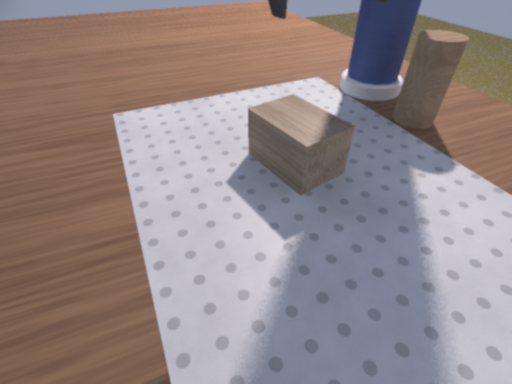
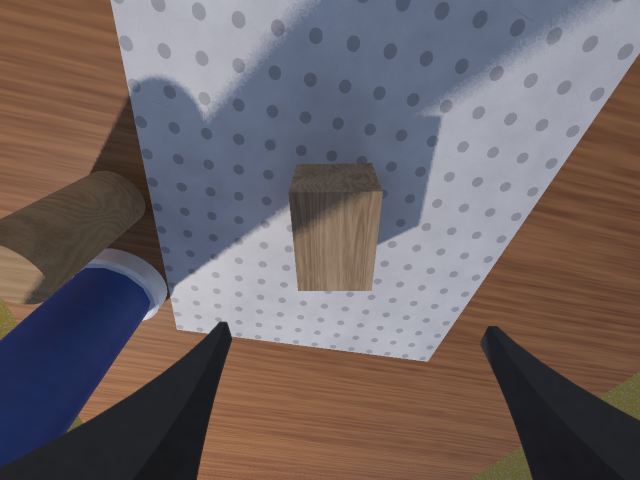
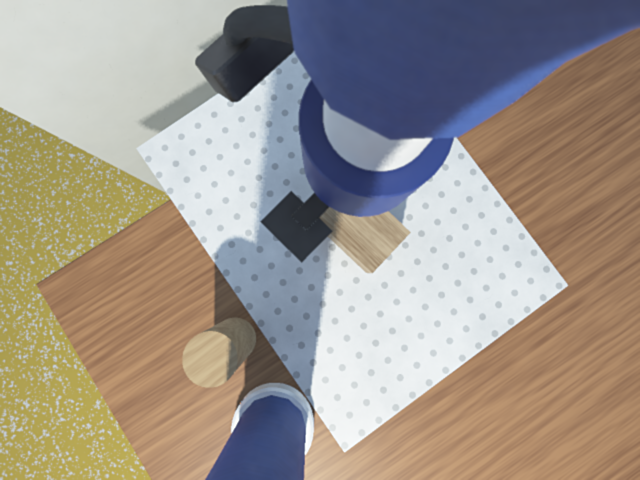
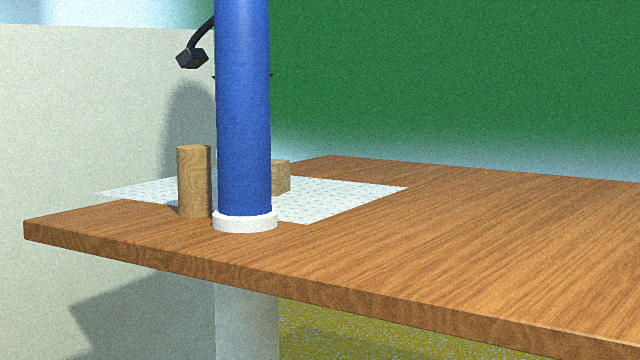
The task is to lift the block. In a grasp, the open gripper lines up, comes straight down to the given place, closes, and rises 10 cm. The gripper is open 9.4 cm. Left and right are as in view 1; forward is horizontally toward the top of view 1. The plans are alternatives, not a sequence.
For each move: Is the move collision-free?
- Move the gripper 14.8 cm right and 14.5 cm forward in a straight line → Yes
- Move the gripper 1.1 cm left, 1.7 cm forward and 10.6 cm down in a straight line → Yes
